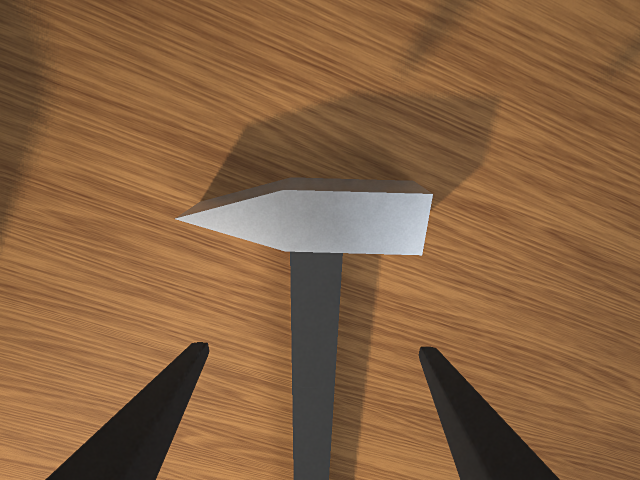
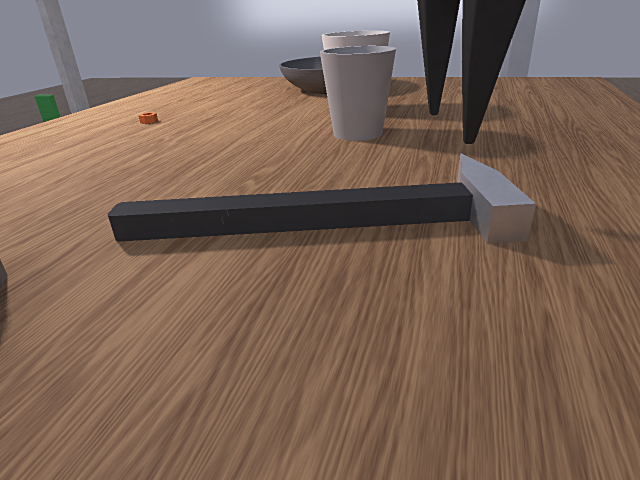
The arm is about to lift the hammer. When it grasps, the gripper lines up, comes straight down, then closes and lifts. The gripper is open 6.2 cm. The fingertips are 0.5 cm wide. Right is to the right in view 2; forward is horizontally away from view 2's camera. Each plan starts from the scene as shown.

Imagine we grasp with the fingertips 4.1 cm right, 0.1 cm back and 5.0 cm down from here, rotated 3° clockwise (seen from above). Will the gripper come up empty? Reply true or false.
true

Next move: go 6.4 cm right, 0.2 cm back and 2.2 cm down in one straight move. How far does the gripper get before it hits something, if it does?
All the way

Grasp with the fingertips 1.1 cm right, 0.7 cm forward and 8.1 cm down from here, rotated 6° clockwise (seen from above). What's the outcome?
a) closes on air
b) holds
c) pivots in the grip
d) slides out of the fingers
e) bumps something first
e

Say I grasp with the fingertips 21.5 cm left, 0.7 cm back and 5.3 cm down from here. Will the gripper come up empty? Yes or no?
Yes

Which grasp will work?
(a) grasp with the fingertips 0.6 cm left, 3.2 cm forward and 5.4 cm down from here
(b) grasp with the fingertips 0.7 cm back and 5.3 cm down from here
(b)

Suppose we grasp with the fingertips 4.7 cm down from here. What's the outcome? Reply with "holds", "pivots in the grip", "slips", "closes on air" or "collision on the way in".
holds

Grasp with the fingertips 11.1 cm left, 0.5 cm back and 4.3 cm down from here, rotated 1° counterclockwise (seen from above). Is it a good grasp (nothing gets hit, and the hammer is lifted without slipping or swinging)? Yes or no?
No

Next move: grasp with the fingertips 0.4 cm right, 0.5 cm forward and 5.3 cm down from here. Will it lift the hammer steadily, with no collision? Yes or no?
Yes
